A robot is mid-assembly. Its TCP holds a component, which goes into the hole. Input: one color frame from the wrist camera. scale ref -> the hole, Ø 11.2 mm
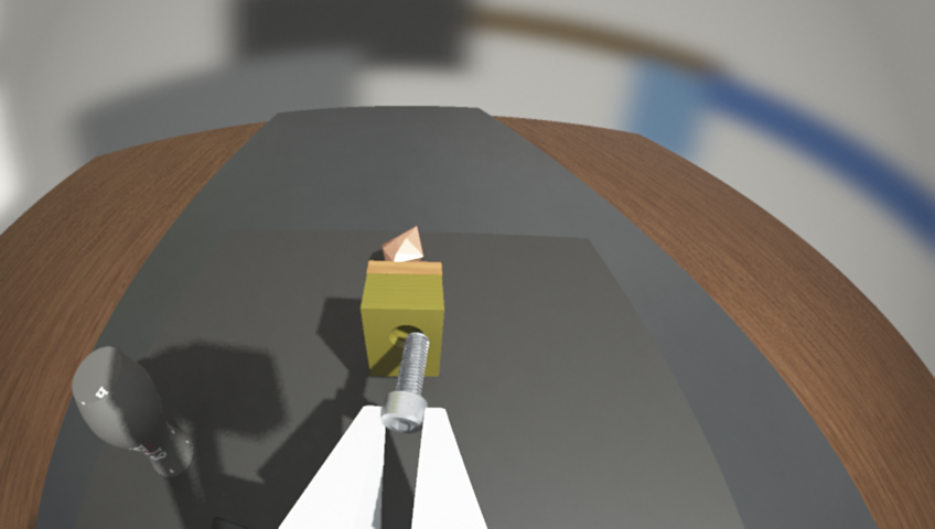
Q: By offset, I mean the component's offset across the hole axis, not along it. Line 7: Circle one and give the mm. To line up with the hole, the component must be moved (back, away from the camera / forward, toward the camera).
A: Back, away from the camera, 2 mm
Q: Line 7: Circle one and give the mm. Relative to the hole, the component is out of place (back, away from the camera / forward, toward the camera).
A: Forward, toward the camera, 2 mm
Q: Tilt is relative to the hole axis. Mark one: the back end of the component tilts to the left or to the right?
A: left
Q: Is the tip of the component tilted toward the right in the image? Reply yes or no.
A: yes
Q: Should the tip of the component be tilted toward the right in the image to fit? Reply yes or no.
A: no
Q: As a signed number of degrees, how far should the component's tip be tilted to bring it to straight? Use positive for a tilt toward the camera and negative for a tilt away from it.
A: -3°
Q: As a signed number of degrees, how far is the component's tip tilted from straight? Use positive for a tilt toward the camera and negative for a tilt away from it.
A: +3°
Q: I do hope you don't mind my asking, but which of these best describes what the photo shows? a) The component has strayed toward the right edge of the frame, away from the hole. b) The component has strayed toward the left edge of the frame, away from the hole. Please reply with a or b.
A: a
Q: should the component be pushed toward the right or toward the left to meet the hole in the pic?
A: toward the left
